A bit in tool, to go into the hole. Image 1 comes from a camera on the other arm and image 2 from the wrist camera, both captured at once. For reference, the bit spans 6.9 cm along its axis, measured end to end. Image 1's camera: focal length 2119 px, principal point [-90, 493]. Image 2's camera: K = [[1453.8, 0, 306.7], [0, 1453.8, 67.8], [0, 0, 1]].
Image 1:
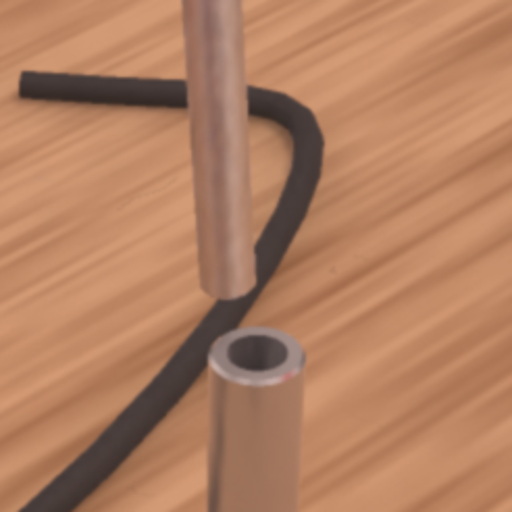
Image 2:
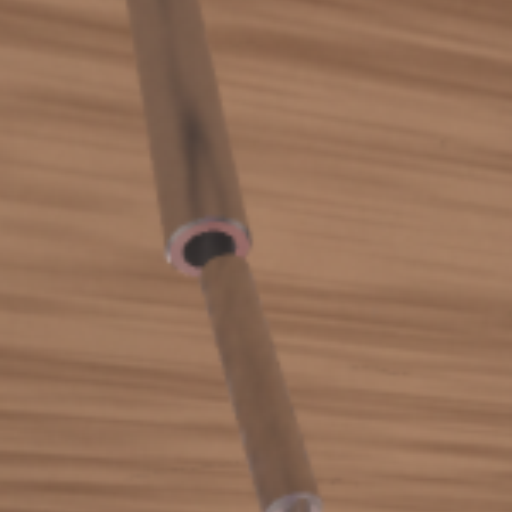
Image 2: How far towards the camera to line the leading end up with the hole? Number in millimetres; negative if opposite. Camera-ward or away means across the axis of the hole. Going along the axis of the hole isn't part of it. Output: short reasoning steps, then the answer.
Image 2: leading end at [223, 270], hole at [209, 249]
Image 1: leading end at [227, 288], hole at [257, 352]
Let g be the gap along the axis, d the offset away from image 2's camera, and s the offset to the right in image 2
s ≈ 1.1 mm
In image 2 it looks 2.4 mm out along the axis: 0.75 g + 0.67 d = 2.4
In image 1 it looks -2.9 mm across the axis (right is positive): 0.96 d + 0.28 s = -2.9
Solving: g = 6.2 mm, d = -3.3 mm
Final answer: -3.3

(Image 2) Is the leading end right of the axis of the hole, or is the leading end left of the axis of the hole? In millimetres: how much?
right, 1.1 mm

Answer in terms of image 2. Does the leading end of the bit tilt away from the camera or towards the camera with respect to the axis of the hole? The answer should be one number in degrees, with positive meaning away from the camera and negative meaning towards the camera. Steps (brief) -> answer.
If it were straight, the bit would be seen about 49° from end-on
It's seen about 44° from end-on
Its tail end leans 49 - 44 = 5° towards the camera, so its leading end points away from the camera
Final answer: 5
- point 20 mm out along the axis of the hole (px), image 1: [262, 174]
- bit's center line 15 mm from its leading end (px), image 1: [219, 145]
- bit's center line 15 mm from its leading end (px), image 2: [254, 378]
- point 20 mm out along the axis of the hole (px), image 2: [238, 402]
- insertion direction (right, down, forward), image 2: [-0.19, -0.64, 0.74]
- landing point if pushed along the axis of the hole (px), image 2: [215, 226]
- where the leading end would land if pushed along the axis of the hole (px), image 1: [227, 340]

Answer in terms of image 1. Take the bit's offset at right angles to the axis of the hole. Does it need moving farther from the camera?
No.

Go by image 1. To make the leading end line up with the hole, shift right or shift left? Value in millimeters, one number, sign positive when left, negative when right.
-2.9

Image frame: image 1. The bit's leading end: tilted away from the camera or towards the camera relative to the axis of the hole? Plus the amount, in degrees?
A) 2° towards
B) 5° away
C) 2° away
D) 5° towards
D

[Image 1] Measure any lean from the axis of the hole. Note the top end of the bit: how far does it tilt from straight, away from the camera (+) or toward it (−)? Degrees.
5°
